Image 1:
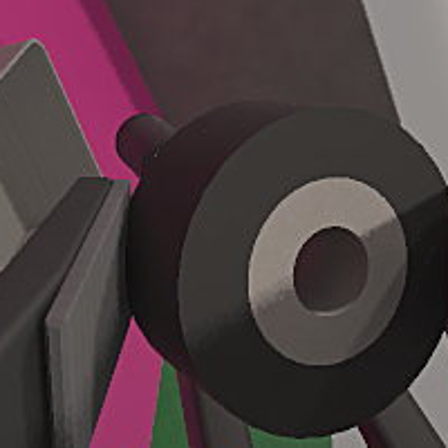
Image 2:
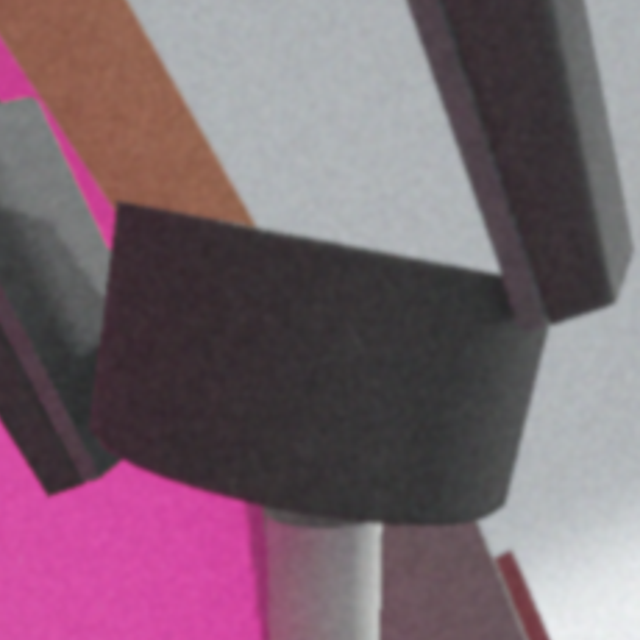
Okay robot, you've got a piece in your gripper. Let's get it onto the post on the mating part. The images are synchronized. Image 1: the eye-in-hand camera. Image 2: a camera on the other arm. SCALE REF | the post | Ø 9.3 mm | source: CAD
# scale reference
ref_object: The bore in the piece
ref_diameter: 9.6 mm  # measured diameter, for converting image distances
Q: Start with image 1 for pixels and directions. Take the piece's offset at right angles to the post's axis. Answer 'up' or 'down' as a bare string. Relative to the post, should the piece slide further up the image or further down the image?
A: down
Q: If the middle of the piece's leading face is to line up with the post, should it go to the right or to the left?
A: Right
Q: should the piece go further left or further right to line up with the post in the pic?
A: further right
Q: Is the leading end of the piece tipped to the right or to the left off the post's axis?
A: Left
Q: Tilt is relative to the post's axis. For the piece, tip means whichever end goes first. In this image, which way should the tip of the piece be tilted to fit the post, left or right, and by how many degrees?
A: Right, 9.7 degrees
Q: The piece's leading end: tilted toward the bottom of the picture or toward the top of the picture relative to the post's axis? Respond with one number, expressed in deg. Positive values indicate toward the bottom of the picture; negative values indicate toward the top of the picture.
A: 3.9
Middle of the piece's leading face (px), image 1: (254, 240)
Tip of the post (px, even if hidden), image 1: (271, 254)
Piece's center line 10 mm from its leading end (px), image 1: (293, 256)
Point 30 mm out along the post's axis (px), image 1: (369, 340)
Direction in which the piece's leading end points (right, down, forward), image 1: [-0.48, -0.01, 0.88]
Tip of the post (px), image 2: (324, 513)
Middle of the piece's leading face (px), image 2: (299, 465)
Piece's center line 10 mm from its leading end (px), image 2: (321, 346)
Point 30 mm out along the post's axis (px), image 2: (324, 114)
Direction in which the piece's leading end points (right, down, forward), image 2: [-0.18, 0.93, 0.32]
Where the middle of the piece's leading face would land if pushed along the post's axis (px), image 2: (299, 502)
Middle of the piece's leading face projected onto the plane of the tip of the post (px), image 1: (246, 233)
